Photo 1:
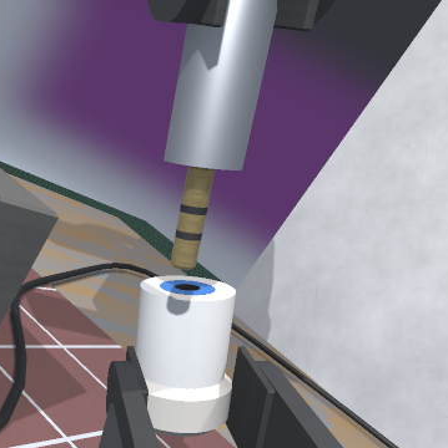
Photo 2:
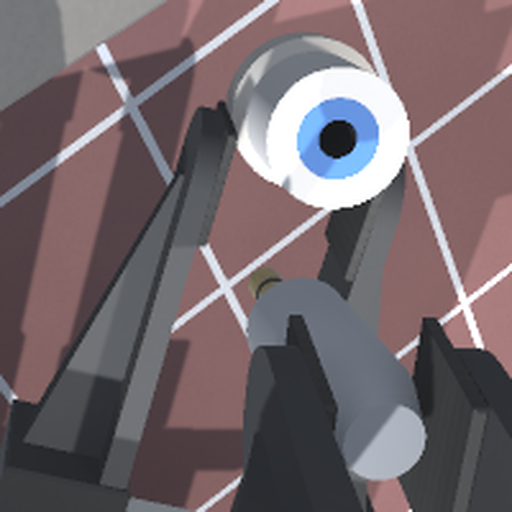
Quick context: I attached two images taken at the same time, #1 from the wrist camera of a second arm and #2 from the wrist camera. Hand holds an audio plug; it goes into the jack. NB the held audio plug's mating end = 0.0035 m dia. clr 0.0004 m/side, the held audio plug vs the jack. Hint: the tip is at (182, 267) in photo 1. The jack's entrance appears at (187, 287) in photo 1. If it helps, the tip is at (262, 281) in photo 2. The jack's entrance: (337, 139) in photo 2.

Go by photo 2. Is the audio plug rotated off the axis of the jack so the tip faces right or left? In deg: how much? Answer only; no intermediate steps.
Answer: 5° left
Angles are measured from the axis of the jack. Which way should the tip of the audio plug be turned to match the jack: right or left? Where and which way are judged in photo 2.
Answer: Right
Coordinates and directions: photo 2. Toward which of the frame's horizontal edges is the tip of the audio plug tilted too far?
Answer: Toward the top edge
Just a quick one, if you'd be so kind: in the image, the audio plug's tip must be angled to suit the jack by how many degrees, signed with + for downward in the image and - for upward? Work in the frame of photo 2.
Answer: +2°
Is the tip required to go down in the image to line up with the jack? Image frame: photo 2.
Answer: No
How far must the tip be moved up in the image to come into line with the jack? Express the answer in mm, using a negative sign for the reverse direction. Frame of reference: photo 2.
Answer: +14
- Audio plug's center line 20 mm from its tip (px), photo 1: (211, 116)
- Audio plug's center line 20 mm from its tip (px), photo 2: (314, 349)
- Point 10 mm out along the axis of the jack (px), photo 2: (359, 157)
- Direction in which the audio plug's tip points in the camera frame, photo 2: [-0.08, -0.34, 0.94]
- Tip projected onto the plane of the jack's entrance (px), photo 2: (252, 262)
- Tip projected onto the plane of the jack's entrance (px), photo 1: (177, 316)
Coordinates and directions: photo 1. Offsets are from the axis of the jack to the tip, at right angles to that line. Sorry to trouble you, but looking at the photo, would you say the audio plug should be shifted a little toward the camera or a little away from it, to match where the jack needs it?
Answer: away
